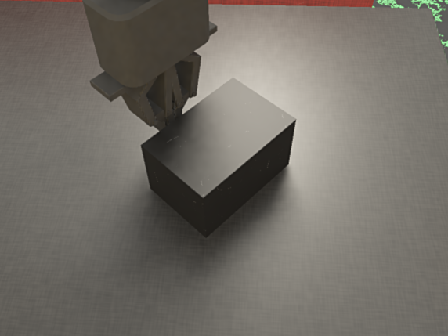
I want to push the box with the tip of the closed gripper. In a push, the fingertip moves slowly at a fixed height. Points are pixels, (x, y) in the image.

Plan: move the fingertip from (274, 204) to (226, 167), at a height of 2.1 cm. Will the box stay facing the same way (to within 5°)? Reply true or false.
true
